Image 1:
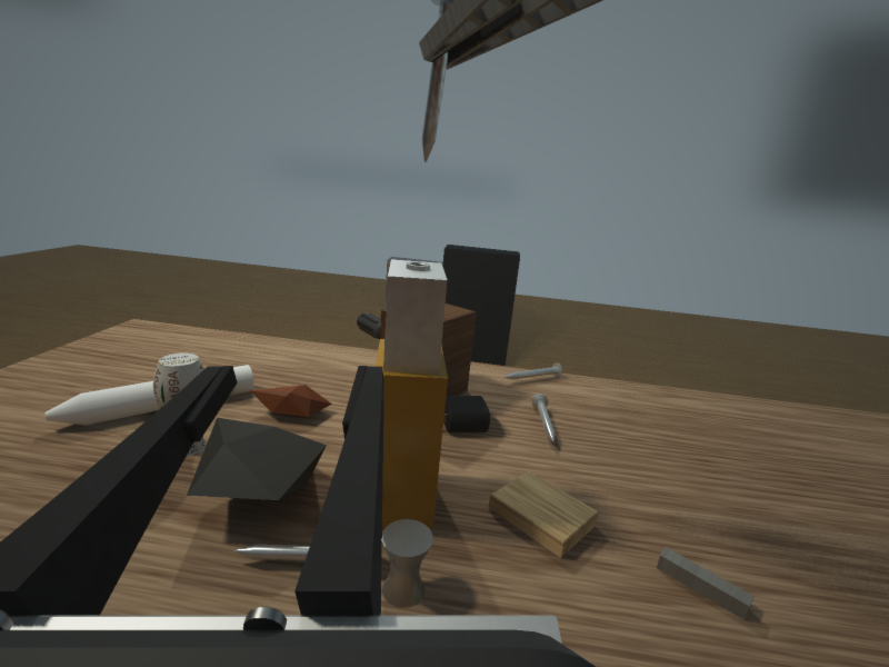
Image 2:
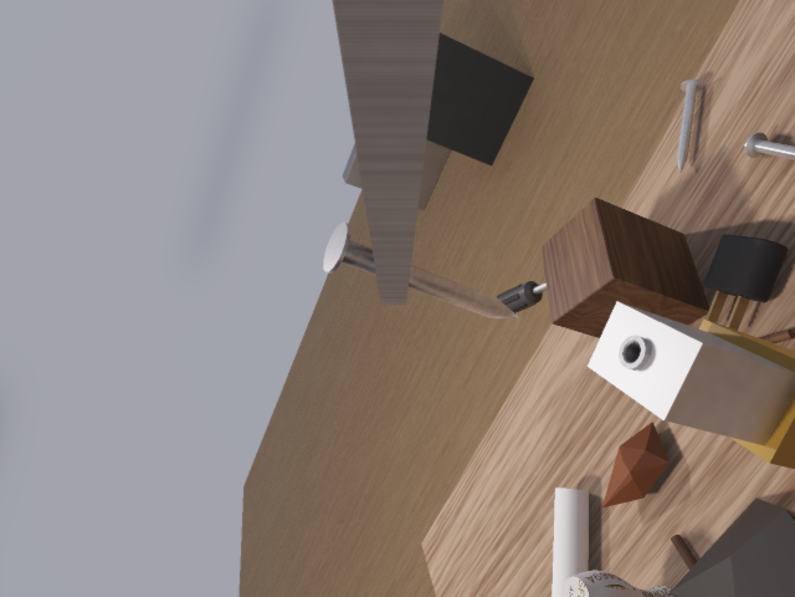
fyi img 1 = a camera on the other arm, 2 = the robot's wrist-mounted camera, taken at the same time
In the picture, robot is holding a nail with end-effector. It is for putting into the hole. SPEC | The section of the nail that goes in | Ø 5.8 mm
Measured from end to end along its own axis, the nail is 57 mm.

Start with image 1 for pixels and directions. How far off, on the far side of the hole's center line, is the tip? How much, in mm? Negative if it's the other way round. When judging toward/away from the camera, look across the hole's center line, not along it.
0.0

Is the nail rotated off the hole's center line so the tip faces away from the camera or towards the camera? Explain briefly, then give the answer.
If it were straight, the nail would be seen about 91° from end-on
It's seen about 88° from end-on
Its rear end leans 91 - 88 = 3° towards the camera, so its tip points away from the camera
Answer: Away

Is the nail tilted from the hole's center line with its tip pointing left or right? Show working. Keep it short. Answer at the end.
Tip at [425, 162]
50 mm back along its center line: [445, 23]
If it were straight, that would be at [435, 24]
The difference has a component of 10.0 px right
At about 2.63 px/mm, that's 10.0 / 2.63 = 3.8 mm
Its rear end leans asin(3.8 / 50) = 4° that way, so its tip points left
Answer: Left
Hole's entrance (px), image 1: [418, 264]
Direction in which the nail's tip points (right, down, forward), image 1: [-0.16, 0.92, 0.37]
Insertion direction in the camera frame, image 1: [-0.09, 0.94, 0.32]
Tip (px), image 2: [516, 317]
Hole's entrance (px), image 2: [631, 351]
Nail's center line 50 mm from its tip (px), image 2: [361, 257]
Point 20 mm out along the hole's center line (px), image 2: [580, 336]
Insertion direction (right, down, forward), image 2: [0.90, 0.26, 0.35]
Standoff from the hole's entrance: 42.9 mm
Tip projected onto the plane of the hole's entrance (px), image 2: [631, 351]
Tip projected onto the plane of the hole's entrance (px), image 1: [418, 264]

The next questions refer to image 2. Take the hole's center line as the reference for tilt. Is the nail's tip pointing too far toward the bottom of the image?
Yes

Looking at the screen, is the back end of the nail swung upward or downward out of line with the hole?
upward
